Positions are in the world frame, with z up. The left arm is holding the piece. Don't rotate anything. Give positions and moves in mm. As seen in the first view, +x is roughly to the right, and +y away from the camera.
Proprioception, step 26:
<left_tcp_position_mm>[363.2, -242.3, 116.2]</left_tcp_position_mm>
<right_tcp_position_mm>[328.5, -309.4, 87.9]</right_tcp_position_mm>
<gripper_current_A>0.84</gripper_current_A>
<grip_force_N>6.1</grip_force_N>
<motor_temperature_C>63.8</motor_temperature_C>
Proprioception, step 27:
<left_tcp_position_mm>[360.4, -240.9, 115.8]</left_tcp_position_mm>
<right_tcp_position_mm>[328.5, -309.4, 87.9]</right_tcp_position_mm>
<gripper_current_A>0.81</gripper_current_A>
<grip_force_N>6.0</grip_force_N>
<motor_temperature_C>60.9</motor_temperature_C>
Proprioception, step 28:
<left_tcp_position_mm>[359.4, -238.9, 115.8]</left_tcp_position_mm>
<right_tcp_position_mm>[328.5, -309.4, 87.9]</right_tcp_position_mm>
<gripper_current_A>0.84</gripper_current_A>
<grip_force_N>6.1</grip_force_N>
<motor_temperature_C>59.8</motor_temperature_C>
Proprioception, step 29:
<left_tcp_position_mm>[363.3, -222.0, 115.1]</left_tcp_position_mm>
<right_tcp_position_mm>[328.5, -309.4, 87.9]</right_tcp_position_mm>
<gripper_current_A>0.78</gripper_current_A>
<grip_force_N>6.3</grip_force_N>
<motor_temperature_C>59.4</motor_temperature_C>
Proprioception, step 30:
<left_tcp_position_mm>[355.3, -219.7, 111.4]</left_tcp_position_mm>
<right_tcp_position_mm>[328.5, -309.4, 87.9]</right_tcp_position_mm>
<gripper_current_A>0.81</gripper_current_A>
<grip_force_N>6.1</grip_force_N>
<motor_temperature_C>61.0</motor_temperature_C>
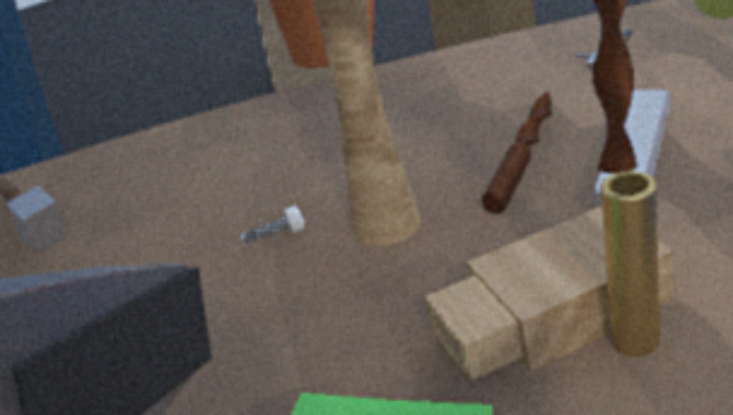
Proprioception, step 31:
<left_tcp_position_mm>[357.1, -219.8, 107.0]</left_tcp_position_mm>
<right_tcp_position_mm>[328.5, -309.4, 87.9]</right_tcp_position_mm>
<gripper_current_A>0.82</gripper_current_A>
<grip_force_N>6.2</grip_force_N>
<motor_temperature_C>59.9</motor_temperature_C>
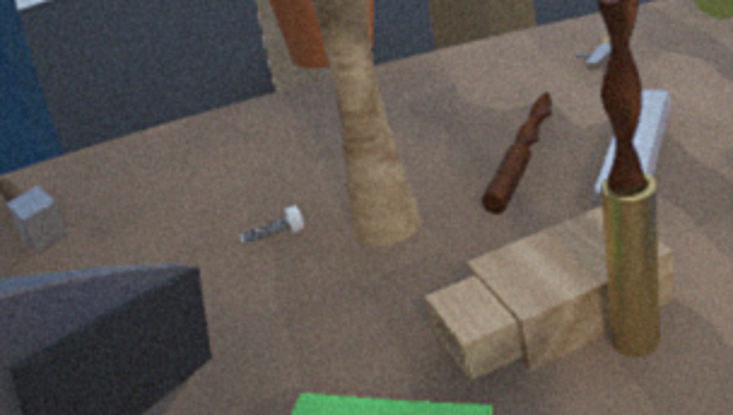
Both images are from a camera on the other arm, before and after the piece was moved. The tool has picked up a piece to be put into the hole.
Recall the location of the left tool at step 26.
[363.2, -242.3, 116.2]

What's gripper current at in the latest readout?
0.82 A

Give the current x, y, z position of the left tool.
[357.1, -219.8, 107.0]
